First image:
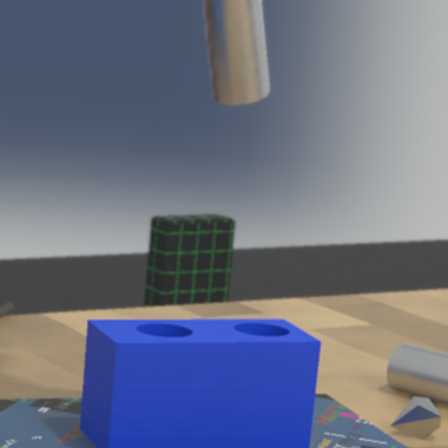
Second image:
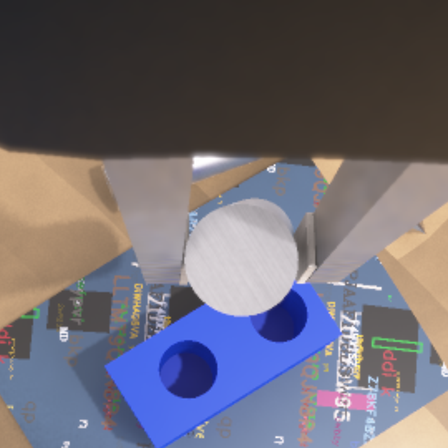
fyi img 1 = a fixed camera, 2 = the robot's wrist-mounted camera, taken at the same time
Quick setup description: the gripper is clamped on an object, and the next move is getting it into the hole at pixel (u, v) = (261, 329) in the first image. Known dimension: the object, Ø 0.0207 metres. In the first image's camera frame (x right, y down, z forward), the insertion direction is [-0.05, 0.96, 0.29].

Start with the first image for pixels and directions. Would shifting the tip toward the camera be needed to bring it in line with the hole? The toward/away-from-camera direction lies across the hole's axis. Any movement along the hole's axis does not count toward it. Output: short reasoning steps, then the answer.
The first image: tip at (241, 93), hole at (261, 329)
The second image: tip at (254, 237), hole at (278, 313)
Let g be the gap along the axis, d the offset away from the first image's camera, and s the offset to the right in the first image
s ≈ -16.0 mm
In the first image it looks 85.1 mm out along the axis: 0.97 g + 0.23 d = 85.1
In the second image it looks -17.0 mm across the axis (right is positive): -0.7 d + 0.71 s = -17.0
Solving: g = 85.8 mm, d = 8.1 mm
=> Yes

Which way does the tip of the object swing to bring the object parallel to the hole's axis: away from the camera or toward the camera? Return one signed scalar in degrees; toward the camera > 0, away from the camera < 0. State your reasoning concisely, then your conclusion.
If it were straight, the object would be seen about 84° from end-on
It's seen about 68° from end-on
Its top leans 84 - 68 = 16° toward the camera, so its tip points away from the camera
=> 16

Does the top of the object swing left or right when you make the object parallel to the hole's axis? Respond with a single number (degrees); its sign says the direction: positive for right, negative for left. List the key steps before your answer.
Tip at (241, 93)
30 mm back along its center line: (233, 14)
If it were straight, that would be at (249, 9)
The difference has a component of 15.0 px left
At about 2.81 px/mm, that's 15.0 / 2.81 = 5.3 mm
Its top leans asin(5.3 / 30) = 10° that way, so its tip points right
=> 10
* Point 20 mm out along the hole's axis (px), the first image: (267, 277)
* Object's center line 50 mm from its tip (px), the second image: (247, 250)
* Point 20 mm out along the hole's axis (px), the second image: (286, 303)
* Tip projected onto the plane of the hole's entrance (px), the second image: (231, 298)
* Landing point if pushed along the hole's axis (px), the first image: (219, 321)

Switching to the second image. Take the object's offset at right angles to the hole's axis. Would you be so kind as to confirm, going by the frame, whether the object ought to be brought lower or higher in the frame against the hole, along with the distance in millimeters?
Lower, 5.5 mm

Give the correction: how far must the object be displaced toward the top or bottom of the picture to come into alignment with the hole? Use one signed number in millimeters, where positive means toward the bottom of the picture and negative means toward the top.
+5.5 mm
